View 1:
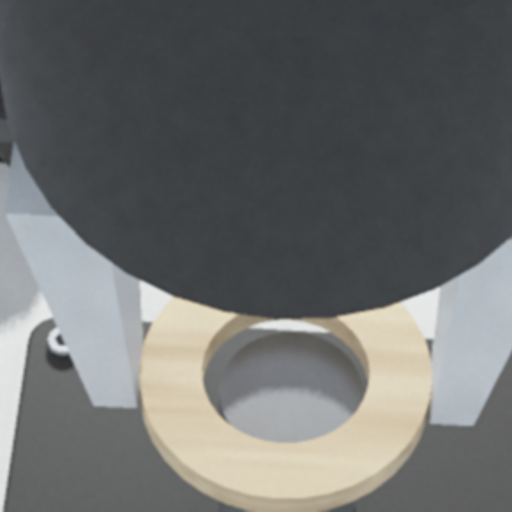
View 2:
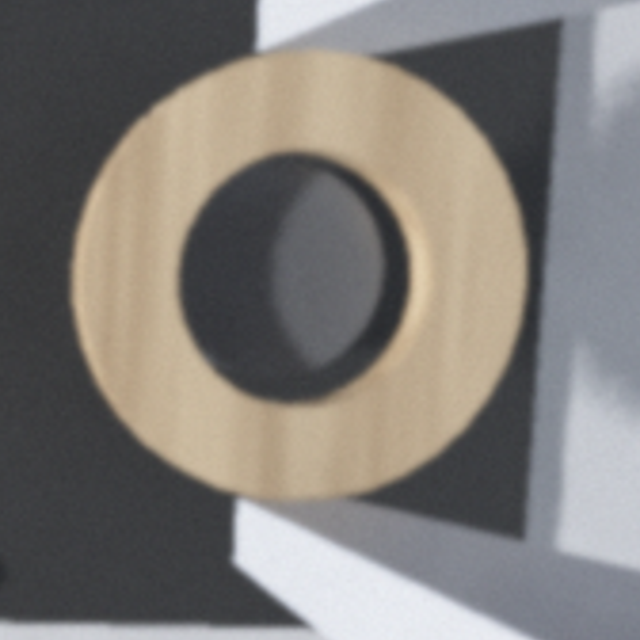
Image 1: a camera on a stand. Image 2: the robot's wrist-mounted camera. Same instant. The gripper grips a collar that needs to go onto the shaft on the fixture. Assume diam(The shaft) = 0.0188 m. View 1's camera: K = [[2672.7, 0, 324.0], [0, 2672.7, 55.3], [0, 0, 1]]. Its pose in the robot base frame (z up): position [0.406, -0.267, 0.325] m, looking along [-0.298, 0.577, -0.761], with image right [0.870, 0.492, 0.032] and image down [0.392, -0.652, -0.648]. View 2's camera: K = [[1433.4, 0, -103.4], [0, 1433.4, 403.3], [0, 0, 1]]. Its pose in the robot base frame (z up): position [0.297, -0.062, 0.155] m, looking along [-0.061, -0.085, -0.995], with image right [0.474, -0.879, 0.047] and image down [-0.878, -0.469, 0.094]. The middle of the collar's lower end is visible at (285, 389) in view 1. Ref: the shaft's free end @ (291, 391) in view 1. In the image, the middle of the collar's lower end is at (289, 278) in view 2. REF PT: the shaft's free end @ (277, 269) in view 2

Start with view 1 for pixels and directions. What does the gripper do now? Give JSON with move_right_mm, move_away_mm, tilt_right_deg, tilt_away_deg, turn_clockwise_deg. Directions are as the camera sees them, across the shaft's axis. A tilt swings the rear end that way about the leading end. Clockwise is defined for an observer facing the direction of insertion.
{"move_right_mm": 0.8, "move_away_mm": 0.6, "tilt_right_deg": 0, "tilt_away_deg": 0, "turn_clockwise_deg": 0}
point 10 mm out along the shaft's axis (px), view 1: (292, 348)
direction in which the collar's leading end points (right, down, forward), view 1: [-0.03, 0.65, 0.76]
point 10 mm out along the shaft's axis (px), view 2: (315, 269)
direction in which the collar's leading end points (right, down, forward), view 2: [-0.05, -0.10, 0.99]
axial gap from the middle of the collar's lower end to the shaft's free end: 1 mm
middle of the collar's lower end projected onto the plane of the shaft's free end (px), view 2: (284, 278)
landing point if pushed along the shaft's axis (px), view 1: (284, 395)
